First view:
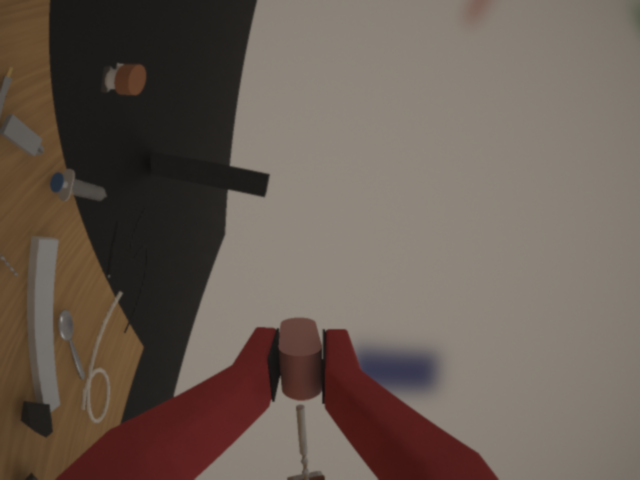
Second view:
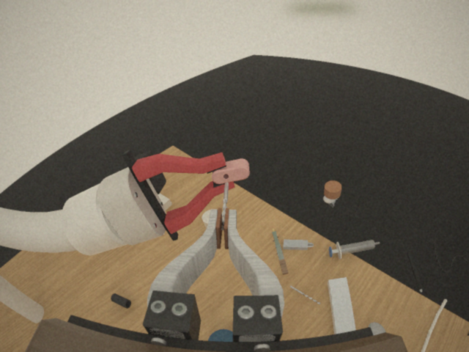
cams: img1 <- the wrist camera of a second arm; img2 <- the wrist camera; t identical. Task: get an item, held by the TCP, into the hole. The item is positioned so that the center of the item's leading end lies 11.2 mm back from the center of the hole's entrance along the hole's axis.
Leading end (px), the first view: (300,406)
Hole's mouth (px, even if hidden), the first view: (301,382)
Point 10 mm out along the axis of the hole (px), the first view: (302,405)
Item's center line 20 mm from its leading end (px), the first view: (303,444)
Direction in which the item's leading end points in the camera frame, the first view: [-0.02, -1.00, -0.08]
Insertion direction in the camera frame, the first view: [-0.01, -1.00, -0.07]
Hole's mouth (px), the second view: (226,176)
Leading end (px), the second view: (226,183)
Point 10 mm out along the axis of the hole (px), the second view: (225,182)
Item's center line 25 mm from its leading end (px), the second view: (225,200)
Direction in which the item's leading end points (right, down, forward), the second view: [0.01, -0.44, 0.90]
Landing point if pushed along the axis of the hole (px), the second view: (227,177)
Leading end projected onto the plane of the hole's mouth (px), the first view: (299,380)
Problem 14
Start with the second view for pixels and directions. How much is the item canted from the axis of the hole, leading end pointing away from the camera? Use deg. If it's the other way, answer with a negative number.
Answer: 1
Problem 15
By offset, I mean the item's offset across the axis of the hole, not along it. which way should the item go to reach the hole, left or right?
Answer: left
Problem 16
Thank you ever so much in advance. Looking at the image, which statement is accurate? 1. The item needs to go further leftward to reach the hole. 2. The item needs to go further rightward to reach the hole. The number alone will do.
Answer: 1
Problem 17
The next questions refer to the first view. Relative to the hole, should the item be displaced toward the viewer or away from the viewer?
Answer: Toward the viewer
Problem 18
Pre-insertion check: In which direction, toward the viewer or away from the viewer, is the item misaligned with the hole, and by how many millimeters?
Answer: Away from the viewer, 1 mm
